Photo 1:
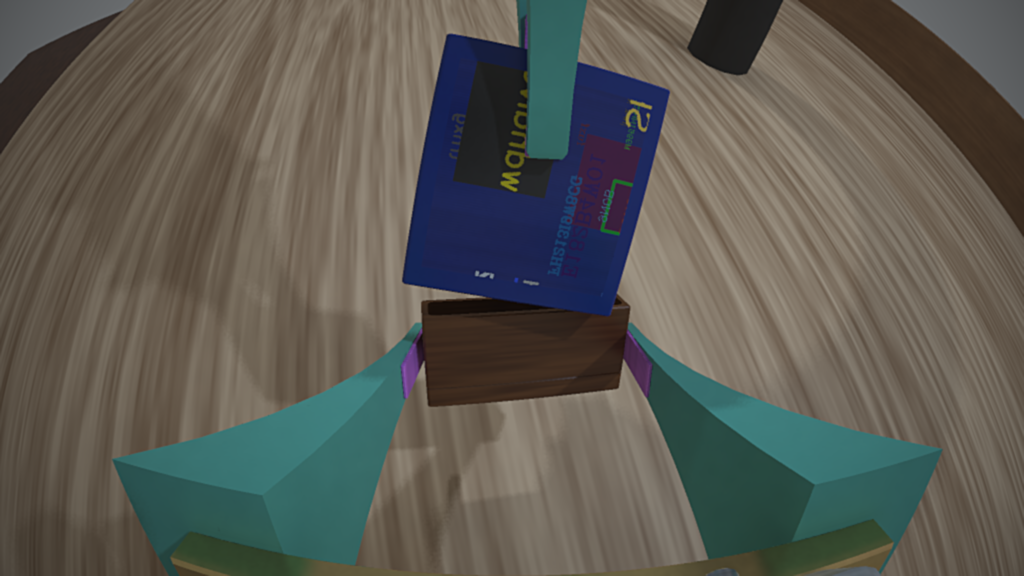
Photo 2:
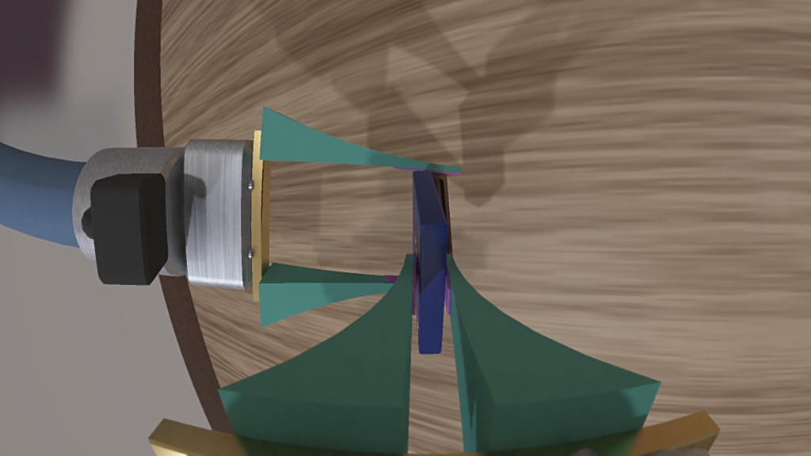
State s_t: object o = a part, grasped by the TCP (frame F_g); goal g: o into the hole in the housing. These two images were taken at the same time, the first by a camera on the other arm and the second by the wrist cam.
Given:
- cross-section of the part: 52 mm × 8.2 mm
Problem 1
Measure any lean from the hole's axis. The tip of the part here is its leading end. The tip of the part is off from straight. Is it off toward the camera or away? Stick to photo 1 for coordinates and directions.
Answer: toward
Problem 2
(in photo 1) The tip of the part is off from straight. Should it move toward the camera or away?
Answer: away
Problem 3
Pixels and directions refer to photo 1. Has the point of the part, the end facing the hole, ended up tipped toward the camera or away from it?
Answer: Toward the camera
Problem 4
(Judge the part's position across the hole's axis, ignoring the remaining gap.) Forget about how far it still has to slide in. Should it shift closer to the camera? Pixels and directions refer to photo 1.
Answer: No
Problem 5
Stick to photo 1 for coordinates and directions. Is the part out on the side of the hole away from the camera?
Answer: No
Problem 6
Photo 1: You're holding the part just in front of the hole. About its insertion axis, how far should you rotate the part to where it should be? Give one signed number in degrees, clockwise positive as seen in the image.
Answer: -5°
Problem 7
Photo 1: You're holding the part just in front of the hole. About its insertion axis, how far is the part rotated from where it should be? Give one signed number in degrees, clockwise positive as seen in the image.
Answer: +5°
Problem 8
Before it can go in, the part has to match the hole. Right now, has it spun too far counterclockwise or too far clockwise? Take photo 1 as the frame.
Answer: clockwise
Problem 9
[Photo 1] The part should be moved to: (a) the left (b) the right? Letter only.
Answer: b
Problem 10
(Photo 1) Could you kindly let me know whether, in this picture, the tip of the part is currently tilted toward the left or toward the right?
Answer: The tip is tilted toward the left.
